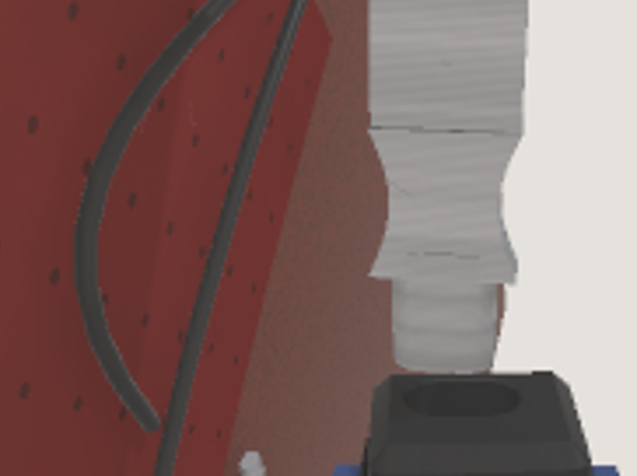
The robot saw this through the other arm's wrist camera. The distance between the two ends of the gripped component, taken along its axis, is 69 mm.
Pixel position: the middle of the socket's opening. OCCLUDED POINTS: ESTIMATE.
(462, 396)
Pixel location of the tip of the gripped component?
(443, 359)
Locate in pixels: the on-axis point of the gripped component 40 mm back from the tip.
(449, 18)
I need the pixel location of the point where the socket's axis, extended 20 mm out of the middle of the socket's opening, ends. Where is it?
(463, 239)
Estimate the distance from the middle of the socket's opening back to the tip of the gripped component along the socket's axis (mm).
4.5 mm
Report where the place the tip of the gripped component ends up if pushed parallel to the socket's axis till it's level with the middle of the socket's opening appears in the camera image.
(443, 392)
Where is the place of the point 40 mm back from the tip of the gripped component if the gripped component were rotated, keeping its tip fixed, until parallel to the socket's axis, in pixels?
(443, 18)
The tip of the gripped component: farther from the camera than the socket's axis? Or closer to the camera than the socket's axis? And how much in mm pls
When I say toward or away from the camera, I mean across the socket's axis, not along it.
farther, 1.0 mm
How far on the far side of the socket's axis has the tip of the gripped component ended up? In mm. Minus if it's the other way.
+1.0
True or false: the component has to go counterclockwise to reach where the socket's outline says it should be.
True.
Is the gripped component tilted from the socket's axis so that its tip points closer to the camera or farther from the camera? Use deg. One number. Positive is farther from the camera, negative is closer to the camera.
0
